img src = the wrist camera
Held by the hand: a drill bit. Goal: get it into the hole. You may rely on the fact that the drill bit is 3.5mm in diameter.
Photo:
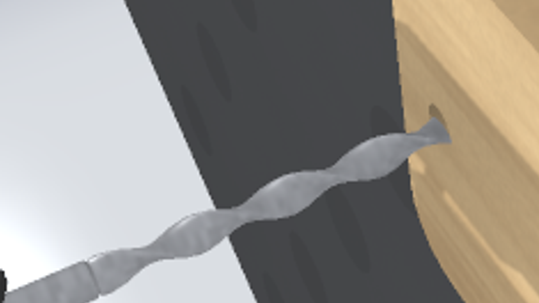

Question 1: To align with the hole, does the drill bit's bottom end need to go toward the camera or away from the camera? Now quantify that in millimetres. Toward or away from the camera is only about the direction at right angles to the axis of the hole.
Away, 1 mm
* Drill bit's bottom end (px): (442, 129)
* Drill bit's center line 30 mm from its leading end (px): (137, 259)
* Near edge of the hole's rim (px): (445, 121)
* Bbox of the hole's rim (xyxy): [428, 103, 449, 144]
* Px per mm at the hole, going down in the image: 11.0
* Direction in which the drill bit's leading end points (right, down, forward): [0.90, -0.35, 0.25]
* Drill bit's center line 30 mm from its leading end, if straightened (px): (137, 259)
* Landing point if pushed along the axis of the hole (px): (443, 129)
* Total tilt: 0°
